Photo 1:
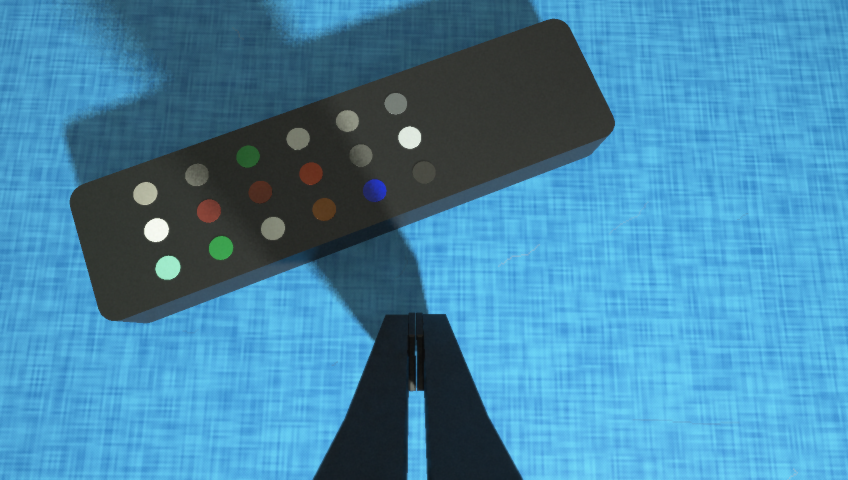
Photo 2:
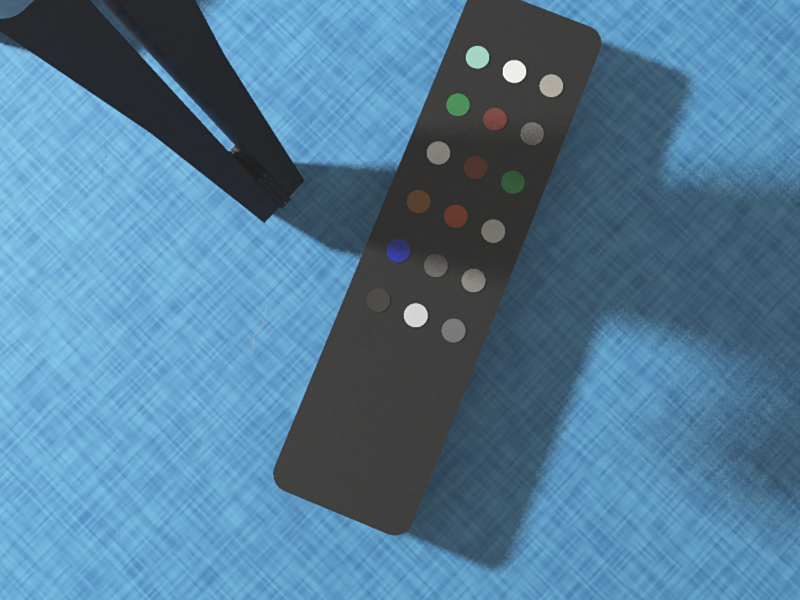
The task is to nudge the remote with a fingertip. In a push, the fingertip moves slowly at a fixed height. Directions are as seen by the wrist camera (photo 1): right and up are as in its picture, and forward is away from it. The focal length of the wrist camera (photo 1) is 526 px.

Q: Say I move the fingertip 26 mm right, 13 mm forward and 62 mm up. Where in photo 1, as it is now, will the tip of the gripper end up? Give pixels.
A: [494, 142]

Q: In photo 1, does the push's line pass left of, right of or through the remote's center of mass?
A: Right of it

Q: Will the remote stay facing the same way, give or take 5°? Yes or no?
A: No

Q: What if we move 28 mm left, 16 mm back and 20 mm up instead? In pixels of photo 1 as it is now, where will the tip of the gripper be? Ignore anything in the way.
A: [315, 274]
